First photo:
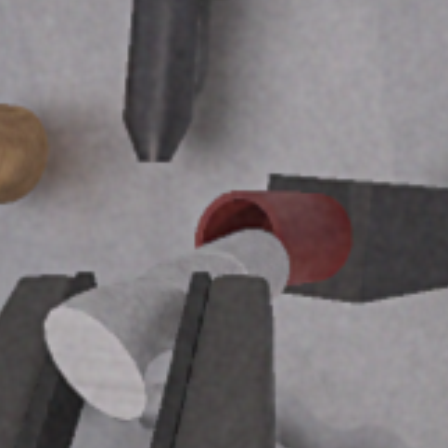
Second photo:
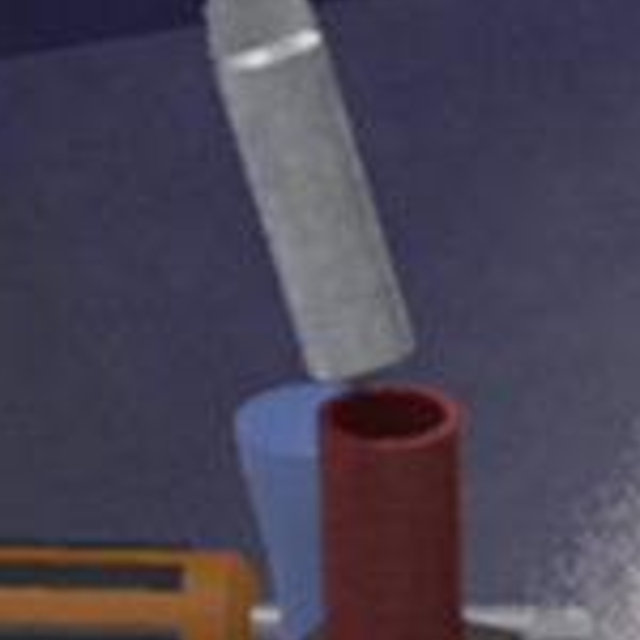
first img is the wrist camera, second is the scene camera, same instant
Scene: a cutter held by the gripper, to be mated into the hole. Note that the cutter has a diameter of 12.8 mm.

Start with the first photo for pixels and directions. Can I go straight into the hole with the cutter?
Not yet. Swing the cutter's tail end 4 deg toward the top of the picture and 18 deg to the far side, pivoting on its leading end. Move the cutter 4.7 mm toward the top of the picture and 4.4 mm to the far side. Then slide it straight in.
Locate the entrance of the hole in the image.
[237, 240]
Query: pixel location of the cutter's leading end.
[252, 267]
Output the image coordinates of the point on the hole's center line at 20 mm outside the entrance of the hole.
[177, 242]
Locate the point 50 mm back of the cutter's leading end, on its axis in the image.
[187, 307]
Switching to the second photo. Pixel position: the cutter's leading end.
[365, 368]
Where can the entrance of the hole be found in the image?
[387, 415]
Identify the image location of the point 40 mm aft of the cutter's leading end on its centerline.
[264, 40]
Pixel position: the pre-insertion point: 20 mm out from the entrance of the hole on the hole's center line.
[383, 256]
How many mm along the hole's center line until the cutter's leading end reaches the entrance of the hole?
3.2 mm
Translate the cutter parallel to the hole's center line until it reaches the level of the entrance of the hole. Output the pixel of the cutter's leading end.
[366, 393]
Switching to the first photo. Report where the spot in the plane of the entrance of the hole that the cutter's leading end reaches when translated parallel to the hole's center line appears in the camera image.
[261, 267]
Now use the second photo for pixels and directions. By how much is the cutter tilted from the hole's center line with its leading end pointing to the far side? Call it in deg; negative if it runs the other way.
-10
